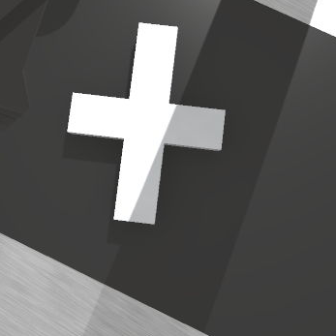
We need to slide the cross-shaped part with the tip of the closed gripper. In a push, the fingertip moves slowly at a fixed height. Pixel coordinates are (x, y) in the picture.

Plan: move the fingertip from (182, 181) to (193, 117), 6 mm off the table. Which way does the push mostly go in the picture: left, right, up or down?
up

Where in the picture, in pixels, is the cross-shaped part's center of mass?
(147, 122)

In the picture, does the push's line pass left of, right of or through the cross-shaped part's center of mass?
Right of it

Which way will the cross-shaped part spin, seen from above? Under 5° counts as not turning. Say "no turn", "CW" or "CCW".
CCW
